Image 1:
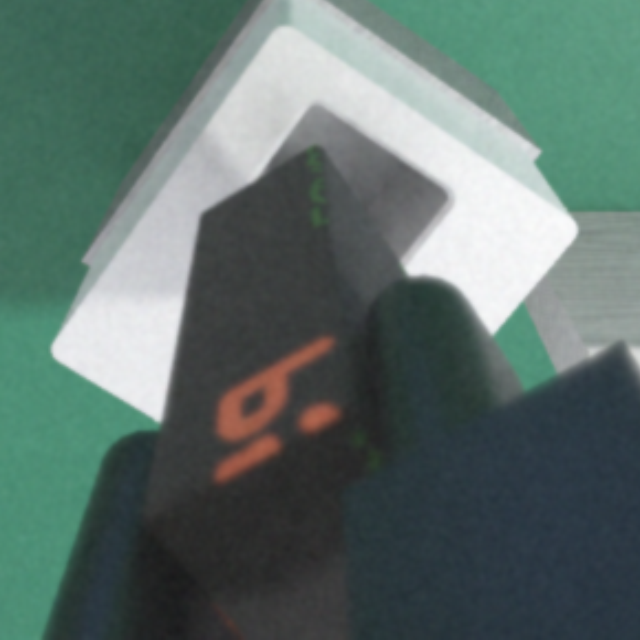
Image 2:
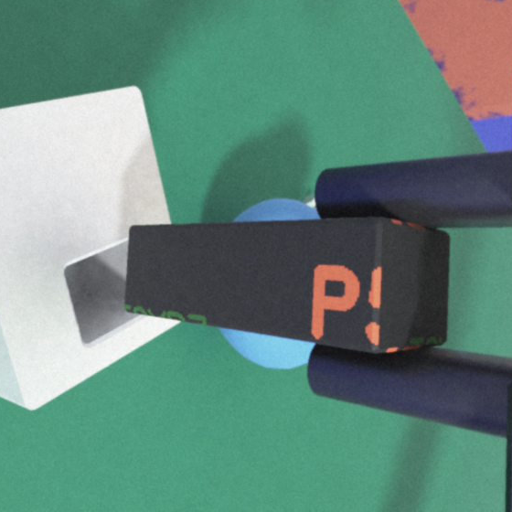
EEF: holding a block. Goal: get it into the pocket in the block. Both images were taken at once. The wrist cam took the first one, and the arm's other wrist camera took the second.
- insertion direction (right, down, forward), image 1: [0.01, -0.27, 0.96]
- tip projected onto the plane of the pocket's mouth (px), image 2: (124, 268)
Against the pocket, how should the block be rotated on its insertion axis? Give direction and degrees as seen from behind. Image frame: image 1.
Anticlockwise 22°
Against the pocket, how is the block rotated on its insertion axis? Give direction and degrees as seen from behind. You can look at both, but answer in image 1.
Clockwise 22°
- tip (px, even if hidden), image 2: (166, 270)
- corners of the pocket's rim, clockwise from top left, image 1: (313, 101), (453, 196), (373, 297), (236, 207)
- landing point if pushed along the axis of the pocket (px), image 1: (306, 206)
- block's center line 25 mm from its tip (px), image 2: (236, 275)
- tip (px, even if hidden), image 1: (307, 249)
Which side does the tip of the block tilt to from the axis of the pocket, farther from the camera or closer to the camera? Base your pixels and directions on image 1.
closer
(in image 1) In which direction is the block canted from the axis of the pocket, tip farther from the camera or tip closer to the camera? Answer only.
closer
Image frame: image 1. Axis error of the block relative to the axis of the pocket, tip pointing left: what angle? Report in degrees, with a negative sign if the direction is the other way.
1
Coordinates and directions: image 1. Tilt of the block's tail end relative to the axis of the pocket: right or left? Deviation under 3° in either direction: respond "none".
none
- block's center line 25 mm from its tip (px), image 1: (312, 330)
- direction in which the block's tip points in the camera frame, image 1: [-0.01, -0.30, 0.95]
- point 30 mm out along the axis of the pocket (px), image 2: (189, 295)
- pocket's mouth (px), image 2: (115, 288)
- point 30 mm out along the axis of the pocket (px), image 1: (353, 277)
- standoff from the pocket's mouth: 18.2 mm
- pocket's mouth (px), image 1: (344, 202)
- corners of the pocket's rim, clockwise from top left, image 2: (64, 267), (143, 234), (160, 305), (86, 346)
